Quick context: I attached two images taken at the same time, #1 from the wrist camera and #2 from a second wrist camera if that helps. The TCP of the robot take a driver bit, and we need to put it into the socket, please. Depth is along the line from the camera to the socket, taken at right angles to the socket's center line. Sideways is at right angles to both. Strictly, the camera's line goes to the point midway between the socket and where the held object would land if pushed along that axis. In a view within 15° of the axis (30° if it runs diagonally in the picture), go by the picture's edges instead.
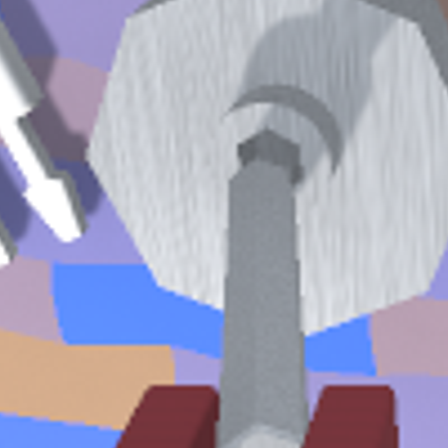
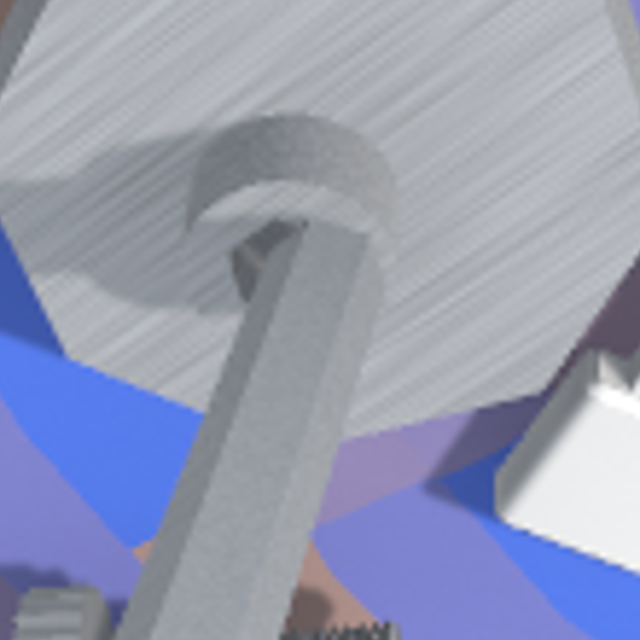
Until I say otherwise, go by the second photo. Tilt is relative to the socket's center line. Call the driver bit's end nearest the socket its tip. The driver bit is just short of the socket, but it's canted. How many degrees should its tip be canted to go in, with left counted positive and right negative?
+8.1°

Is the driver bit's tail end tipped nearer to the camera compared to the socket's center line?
Yes

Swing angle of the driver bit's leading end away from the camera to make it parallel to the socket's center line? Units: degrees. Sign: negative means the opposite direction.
-8.3

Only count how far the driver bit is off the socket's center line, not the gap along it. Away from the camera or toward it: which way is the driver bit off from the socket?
toward

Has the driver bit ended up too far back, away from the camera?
No

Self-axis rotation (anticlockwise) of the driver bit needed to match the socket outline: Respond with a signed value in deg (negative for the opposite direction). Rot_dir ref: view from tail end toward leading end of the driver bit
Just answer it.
-5.9

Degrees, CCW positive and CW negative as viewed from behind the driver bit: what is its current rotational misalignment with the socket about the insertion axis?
5.9°

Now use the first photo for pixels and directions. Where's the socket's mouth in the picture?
[269, 162]

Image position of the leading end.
[262, 188]

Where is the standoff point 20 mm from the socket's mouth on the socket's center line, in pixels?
[237, 215]

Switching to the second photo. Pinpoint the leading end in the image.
[328, 266]

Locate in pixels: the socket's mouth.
[288, 270]

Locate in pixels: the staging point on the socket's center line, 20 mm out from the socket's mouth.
[276, 446]

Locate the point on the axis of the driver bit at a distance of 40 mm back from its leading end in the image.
[220, 575]

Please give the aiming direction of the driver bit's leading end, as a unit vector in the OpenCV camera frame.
[0.15, -0.30, 0.94]

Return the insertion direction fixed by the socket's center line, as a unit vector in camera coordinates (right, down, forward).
[0.02, -0.44, 0.90]

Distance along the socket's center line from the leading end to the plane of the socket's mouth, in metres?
0.0013 m

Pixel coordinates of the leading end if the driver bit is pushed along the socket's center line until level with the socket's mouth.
[329, 256]

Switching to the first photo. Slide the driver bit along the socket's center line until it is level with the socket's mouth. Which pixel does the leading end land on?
[264, 185]
